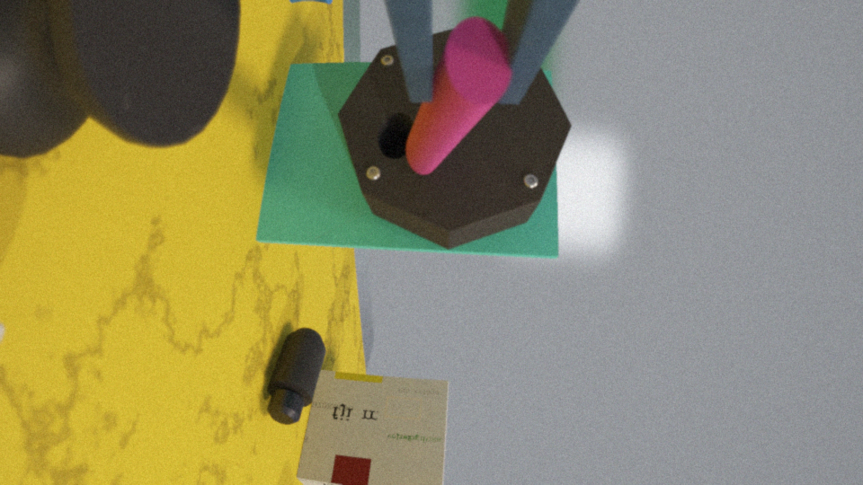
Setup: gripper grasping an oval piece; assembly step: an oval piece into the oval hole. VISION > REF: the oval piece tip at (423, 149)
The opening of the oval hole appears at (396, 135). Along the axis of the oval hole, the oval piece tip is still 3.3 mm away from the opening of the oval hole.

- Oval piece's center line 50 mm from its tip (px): (448, 108)
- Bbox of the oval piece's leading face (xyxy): [406, 125, 440, 174]
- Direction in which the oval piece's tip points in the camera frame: [-0.14, 0.00, 0.99]
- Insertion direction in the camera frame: [0.03, 0.23, 0.97]
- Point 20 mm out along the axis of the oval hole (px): (390, 108)
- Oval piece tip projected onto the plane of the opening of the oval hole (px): (423, 153)
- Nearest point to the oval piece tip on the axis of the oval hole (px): (395, 131)
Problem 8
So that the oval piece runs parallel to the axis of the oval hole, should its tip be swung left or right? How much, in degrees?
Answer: Right, 7 degrees
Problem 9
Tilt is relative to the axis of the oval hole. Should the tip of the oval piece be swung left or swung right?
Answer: It should be swung right.
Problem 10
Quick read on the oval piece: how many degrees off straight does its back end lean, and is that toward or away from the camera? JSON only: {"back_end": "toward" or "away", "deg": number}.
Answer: {"back_end": "toward", "deg": 14}
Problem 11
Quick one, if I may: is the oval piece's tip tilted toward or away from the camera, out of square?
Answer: Away
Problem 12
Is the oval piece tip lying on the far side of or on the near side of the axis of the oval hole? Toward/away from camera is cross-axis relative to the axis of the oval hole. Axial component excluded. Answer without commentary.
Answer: Near side
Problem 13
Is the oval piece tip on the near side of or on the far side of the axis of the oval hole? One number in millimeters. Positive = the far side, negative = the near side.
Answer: -9
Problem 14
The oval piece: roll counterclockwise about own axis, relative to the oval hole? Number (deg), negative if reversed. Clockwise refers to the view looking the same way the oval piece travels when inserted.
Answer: 3
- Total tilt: 16 degrees
